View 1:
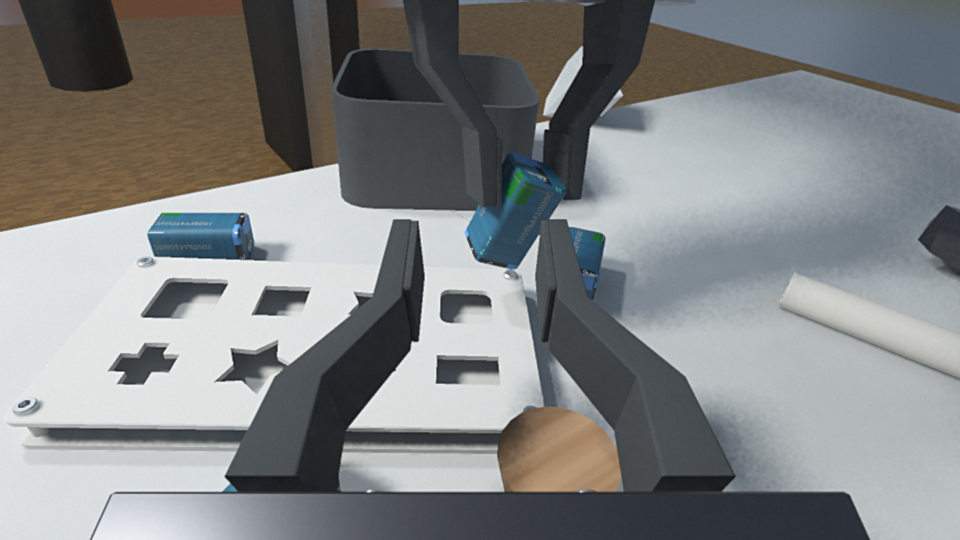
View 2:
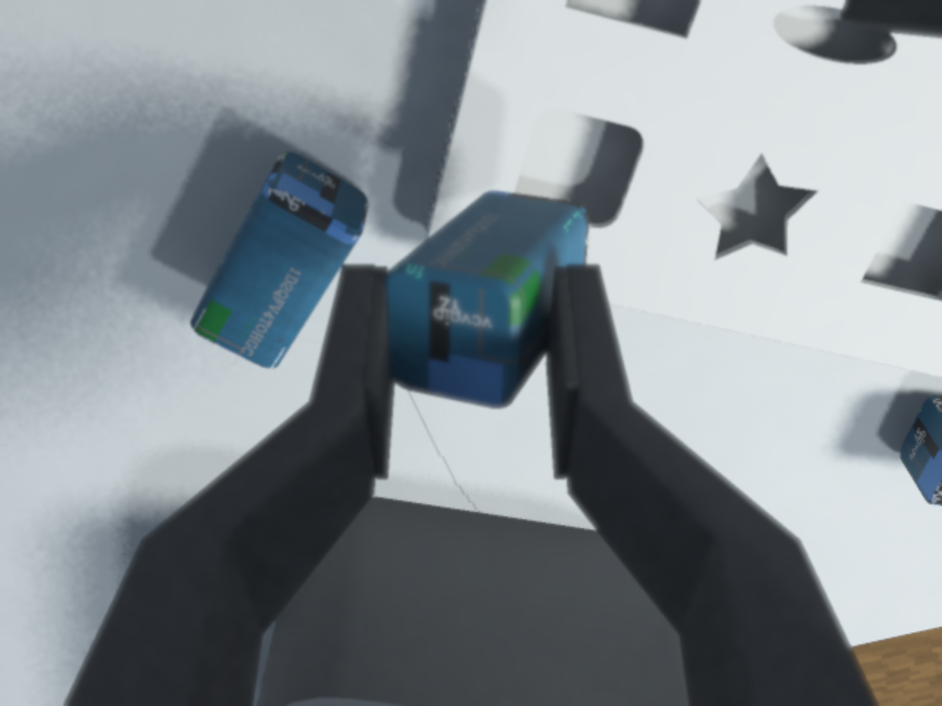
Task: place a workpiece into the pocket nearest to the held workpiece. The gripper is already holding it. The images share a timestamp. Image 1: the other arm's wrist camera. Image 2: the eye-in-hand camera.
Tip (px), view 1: (489, 251)
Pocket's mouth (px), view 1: (466, 306)
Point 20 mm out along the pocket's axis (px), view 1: (469, 267)
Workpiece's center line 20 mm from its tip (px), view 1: (512, 212)
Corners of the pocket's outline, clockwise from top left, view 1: (440, 289), (491, 290), (494, 324), (439, 323)
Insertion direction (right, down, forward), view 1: [-0.07, 0.81, 0.58]
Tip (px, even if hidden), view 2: (531, 249)
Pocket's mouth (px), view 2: (578, 170)
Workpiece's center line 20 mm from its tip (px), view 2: (494, 290)
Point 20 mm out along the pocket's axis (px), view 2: (588, 213)
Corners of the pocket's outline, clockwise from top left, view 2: (539, 103), (650, 131), (613, 232), (509, 208)
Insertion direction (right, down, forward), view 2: [0.00, -0.55, 0.84]
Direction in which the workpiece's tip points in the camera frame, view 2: [0.36, -0.43, 0.83]
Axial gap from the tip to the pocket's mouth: 23 mm
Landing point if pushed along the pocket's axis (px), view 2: (525, 198)
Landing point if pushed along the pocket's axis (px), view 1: (485, 294)
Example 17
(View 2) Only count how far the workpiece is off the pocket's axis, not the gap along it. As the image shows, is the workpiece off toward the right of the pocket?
No
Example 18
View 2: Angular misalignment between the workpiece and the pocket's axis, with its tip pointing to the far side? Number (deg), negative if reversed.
10
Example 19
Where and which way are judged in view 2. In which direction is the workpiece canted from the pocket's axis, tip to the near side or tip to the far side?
Far side
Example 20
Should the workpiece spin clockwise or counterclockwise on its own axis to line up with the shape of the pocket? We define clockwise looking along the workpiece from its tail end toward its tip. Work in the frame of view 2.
Clockwise
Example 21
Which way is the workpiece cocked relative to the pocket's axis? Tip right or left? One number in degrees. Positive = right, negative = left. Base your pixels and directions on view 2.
19
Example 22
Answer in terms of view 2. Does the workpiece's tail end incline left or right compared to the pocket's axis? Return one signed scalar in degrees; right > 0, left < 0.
-19
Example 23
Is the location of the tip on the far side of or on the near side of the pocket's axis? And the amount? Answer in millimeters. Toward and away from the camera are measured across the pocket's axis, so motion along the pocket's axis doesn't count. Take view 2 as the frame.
Far side, 4 mm
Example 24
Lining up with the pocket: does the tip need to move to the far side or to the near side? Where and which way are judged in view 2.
Near side
